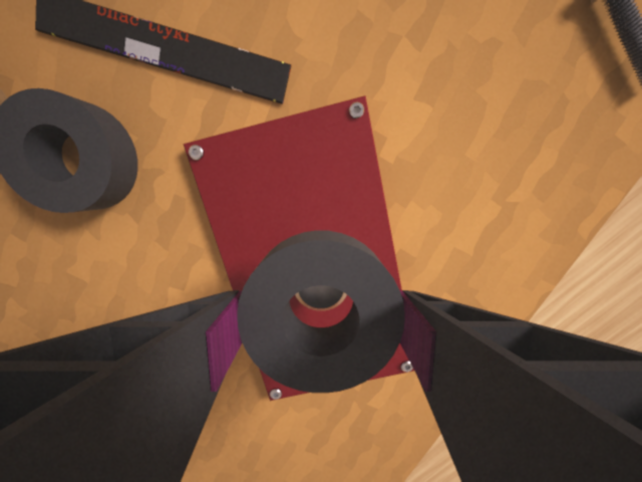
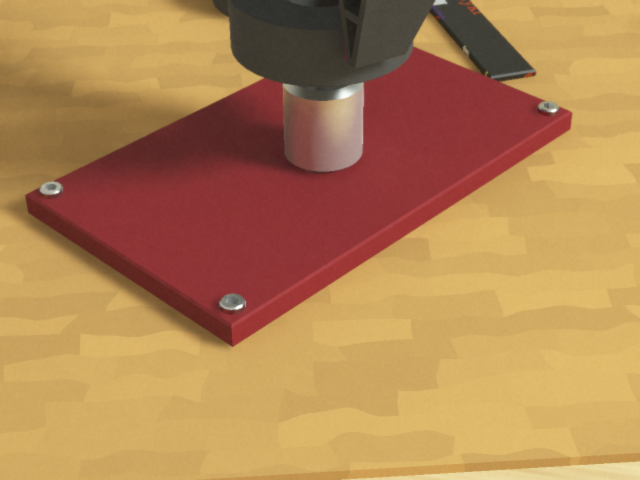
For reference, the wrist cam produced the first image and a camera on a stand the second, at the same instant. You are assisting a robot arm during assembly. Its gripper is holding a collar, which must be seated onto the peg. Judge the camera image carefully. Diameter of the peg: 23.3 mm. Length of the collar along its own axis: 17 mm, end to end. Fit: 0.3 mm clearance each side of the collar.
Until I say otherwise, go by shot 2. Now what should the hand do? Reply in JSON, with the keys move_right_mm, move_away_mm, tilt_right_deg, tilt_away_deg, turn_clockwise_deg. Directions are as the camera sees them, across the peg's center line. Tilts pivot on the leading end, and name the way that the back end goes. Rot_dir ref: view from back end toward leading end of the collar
{"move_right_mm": 0.2, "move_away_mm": 0.2, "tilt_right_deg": 0, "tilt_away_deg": 0, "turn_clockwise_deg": 0}
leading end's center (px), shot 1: (321, 298)
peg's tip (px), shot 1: (321, 287)
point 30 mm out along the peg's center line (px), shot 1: (321, 327)
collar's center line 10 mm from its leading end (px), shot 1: (321, 311)
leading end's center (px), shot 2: (322, 43)
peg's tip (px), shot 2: (322, 74)
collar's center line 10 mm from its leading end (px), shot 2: (321, 10)
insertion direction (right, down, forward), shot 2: [0.01, 0.81, 0.58]
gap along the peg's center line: 10 mm
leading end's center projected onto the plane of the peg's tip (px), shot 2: (322, 74)
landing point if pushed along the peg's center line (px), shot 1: (321, 287)
